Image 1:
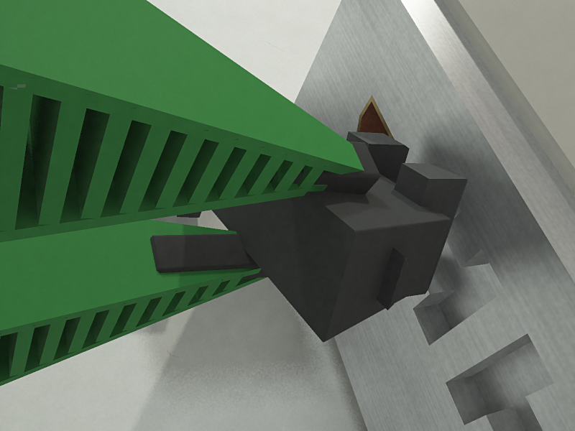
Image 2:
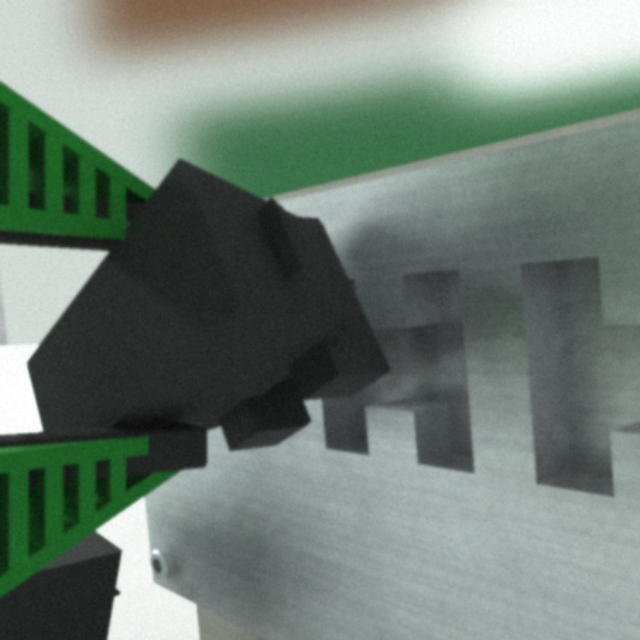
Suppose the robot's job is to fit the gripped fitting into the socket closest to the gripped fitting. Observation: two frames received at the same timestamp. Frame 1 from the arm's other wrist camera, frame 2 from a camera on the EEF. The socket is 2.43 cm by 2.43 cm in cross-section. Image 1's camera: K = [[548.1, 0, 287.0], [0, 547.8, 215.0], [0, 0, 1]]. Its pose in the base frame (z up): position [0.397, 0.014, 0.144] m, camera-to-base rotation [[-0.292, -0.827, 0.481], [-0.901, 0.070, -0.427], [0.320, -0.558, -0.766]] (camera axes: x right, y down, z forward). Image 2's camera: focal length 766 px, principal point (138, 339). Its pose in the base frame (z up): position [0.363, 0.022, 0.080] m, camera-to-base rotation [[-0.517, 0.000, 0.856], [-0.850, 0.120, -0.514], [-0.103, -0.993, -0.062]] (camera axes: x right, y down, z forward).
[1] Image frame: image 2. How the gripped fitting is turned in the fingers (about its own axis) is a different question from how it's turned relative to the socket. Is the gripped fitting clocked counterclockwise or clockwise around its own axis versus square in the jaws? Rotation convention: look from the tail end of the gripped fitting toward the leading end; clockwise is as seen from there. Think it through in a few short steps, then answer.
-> Across its leading end, its midline runs from (275, 270) to (333, 407)
Square in the fingers, that would run from (301, 256) to (304, 414)
So it's rolled about 29° counterclockwise
Answer: Counterclockwise
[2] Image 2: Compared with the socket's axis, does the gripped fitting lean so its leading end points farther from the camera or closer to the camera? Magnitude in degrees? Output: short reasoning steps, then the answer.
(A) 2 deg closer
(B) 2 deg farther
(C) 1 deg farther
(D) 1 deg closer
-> If it were straight, the gripped fitting would be seen about 47° from end-on
It's seen about 45° from end-on
Its tail end leans 47 - 45 = 2° closer to the camera, so its leading end points farther from the camera
Answer: B
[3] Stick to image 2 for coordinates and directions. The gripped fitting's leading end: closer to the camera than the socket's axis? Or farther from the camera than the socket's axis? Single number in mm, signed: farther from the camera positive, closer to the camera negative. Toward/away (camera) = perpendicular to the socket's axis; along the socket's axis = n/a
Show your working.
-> Image 2: leading end at (302, 335), socket at (385, 369)
Image 1: leading end at (407, 210), socket at (435, 263)
Let g be the gap along the axis, d the offset away from image 2's camera, and s the offset downward in image 2
s ≈ -6.4 mm
In image 2 it looks 9.6 mm out along the axis: 0.67 g + 0.74 d + 0.03 s = 9.6
In image 1 it looks -10.7 mm across the axis (down is positive): -0.84 d + 0.54 s = -10.7
Solving: g = 5.1 mm, d = 8.6 mm
Answer: 8.6
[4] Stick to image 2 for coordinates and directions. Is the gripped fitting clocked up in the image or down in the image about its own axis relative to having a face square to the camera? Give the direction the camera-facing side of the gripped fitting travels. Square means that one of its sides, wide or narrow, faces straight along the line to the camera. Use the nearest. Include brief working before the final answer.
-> Across its leading end, its midline runs from (275, 270) to (333, 407)
Square to the camera, that would run from (300, 257) to (305, 414)
So it's rolled about 28° up in the image
Answer: Up
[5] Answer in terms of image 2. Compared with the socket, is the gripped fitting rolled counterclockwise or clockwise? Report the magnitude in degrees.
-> Counterclockwise, 29 deg
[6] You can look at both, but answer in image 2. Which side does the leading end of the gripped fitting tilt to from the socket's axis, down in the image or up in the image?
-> Down
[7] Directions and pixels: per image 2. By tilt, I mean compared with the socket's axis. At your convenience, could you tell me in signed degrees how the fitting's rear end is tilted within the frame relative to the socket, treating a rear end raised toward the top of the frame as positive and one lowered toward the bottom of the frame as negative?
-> +5°
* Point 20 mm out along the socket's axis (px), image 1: (347, 275)
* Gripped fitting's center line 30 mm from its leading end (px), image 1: (271, 216)
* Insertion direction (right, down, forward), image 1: [0.90, -0.07, 0.43]
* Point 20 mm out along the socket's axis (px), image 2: (269, 392)
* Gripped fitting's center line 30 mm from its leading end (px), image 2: (116, 340)
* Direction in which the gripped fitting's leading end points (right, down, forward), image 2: [0.84, -0.02, 0.54]
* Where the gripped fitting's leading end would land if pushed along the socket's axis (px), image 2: (328, 331)
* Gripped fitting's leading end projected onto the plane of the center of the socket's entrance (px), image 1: (428, 208)
